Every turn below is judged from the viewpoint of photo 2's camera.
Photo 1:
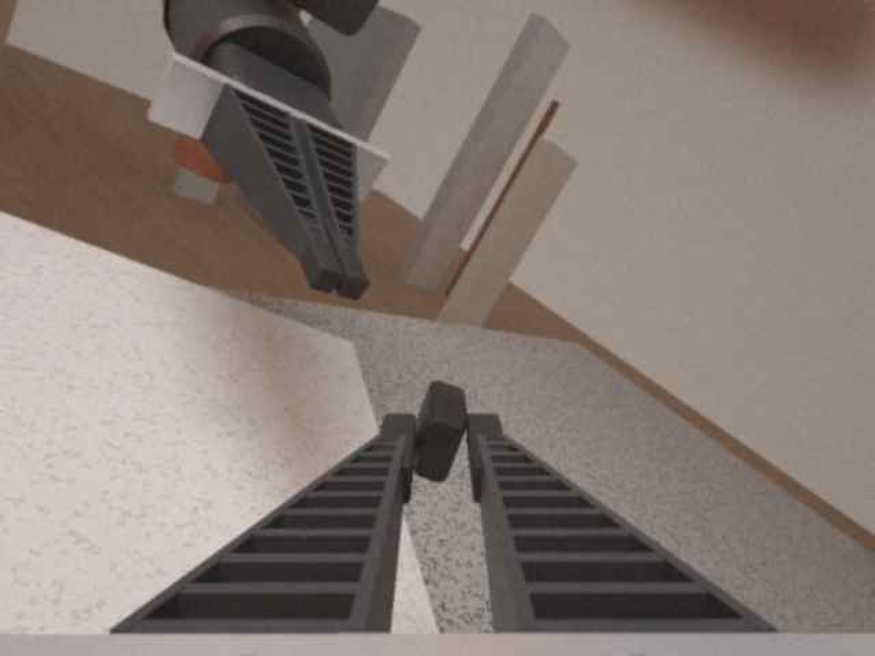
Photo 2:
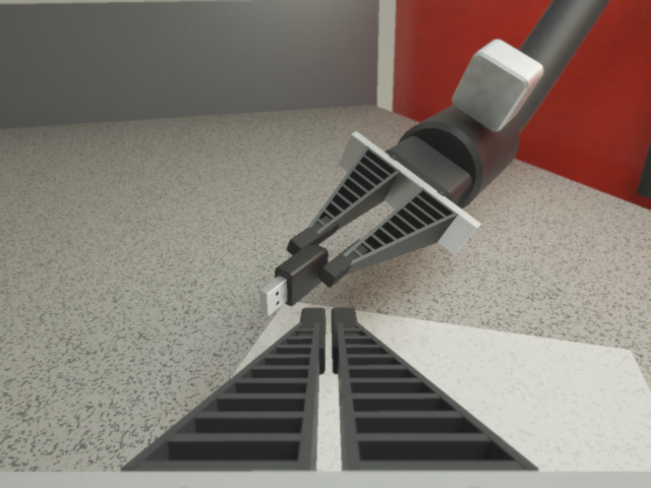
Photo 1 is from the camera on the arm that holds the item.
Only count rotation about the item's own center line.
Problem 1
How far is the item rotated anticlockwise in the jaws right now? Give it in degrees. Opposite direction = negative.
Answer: 19.4
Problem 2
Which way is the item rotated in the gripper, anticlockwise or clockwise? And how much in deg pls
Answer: anticlockwise, 19.4 deg
